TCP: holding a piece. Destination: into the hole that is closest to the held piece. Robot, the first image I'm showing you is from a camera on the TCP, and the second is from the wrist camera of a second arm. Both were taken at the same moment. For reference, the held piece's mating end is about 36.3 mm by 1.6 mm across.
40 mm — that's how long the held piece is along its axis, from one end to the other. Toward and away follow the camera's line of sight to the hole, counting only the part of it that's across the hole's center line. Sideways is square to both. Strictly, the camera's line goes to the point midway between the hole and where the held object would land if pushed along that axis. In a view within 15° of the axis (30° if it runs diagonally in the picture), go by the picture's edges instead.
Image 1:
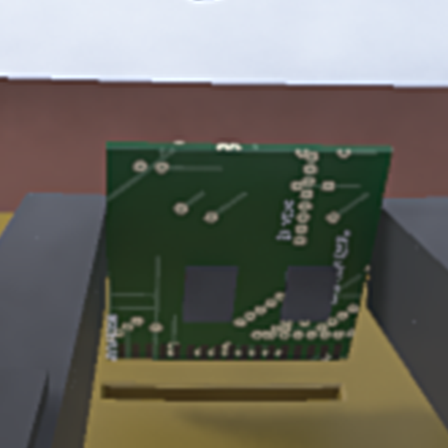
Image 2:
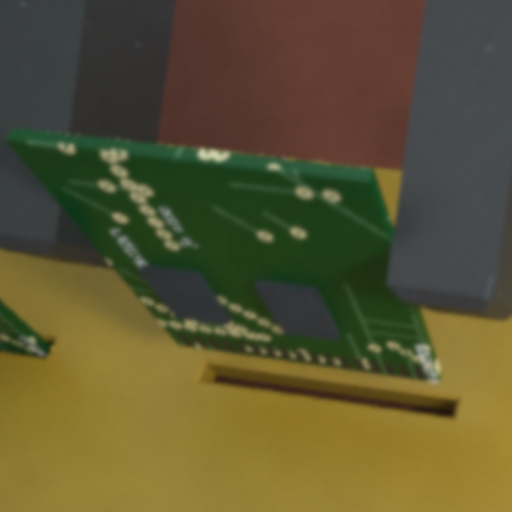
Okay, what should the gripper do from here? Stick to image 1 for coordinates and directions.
It's lined up and straight, so guide it straight in.
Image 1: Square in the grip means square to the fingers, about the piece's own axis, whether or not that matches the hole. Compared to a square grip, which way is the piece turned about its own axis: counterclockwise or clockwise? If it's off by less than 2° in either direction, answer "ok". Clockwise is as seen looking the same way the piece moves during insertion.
ok
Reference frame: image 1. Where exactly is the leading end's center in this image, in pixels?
[228, 358]
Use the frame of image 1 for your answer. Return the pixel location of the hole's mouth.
[224, 392]
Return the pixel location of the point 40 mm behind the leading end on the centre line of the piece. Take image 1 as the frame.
[251, 147]
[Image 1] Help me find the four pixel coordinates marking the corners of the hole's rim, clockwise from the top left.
[104, 383], [341, 384], [343, 398], [103, 397]
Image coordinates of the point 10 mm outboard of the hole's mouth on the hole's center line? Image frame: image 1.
[229, 351]
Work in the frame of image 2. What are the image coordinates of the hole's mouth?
[325, 388]
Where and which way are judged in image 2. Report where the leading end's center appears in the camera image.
[308, 359]
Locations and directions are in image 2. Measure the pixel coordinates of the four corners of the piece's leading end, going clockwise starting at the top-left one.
[183, 336], [442, 373], [439, 384], [178, 346]
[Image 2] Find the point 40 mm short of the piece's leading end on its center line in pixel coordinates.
[184, 153]
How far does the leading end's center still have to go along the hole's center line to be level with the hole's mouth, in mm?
8.4 mm
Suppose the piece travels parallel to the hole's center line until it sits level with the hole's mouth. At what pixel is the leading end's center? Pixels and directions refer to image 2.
[325, 388]
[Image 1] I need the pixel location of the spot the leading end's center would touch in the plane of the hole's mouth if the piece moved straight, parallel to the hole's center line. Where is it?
[224, 392]
